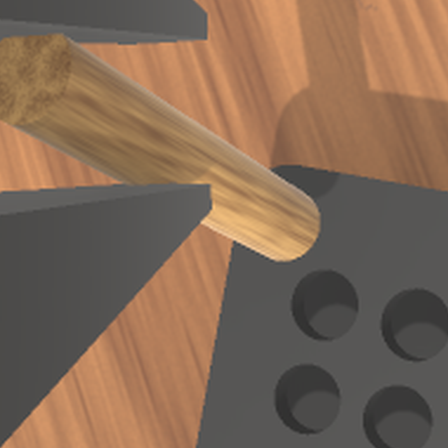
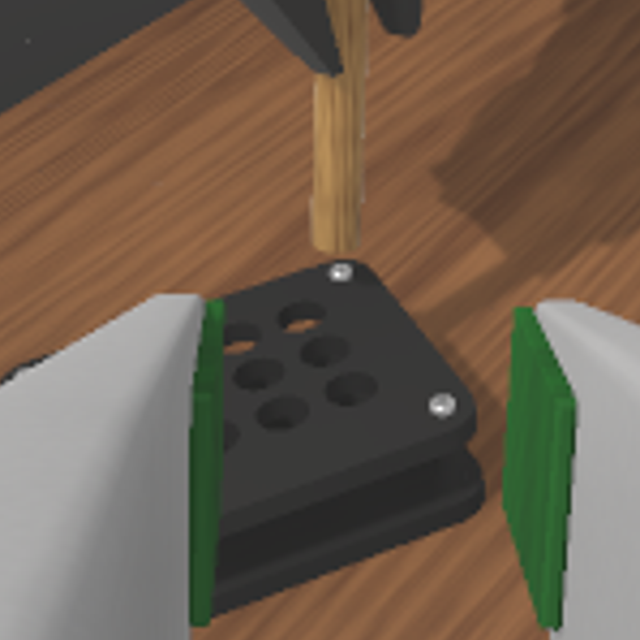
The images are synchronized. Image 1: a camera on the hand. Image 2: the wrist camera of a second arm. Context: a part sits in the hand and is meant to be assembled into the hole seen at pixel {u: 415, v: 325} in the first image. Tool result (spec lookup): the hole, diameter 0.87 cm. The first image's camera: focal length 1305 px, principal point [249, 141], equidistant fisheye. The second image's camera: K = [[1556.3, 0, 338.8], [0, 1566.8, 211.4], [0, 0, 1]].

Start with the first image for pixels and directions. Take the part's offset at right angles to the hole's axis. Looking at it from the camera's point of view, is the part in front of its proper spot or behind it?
behind

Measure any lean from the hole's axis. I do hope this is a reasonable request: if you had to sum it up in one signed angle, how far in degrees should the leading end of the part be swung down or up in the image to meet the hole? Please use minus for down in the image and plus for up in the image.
+11°

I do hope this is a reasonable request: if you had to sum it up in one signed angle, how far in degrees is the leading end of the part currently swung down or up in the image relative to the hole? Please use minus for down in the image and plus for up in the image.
-11°

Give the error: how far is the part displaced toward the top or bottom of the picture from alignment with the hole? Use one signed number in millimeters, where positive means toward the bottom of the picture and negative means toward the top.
-12.1 mm
